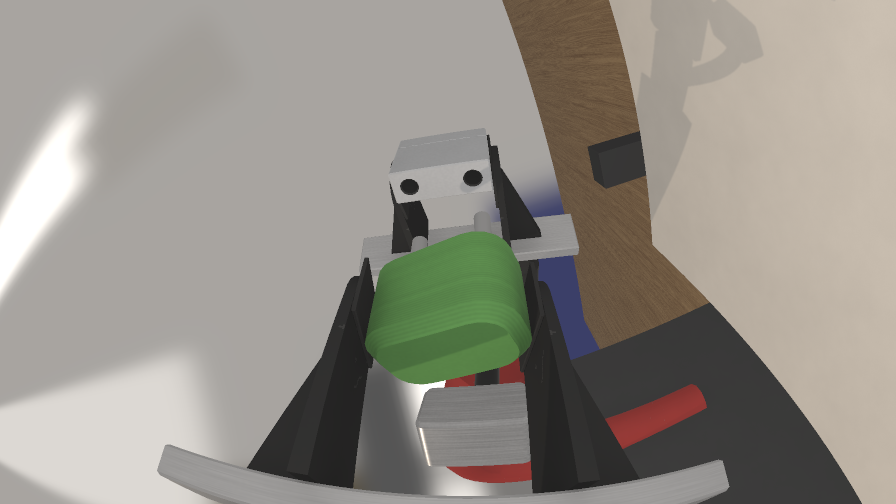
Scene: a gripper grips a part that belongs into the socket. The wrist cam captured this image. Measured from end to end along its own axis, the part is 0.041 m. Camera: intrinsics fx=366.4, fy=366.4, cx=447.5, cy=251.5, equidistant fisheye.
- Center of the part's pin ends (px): (450, 229)
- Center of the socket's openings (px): (440, 182)
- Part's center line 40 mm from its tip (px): (446, 355)
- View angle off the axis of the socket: 31°
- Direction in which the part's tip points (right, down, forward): [0.02, -0.67, 0.74]
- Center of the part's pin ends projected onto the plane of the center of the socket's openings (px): (451, 201)
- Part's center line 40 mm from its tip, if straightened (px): (442, 354)

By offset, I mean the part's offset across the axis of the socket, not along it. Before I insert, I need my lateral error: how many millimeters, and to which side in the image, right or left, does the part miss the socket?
4 mm, right

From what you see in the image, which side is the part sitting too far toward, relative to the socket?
The right

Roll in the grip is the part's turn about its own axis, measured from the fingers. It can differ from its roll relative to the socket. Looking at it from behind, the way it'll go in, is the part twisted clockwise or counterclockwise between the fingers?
counterclockwise

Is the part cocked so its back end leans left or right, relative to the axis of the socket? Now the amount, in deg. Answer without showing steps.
Right, 1°

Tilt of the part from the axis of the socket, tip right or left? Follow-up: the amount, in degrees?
Left, 1°

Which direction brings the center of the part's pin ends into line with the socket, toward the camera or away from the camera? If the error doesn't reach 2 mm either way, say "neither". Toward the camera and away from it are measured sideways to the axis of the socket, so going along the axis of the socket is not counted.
Toward

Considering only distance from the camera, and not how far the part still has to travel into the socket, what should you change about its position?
Move it closer to the camera

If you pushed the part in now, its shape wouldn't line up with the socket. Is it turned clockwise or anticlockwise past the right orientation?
It's turned anticlockwise past it.

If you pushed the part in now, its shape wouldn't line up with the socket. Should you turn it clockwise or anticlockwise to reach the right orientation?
Turn it clockwise.
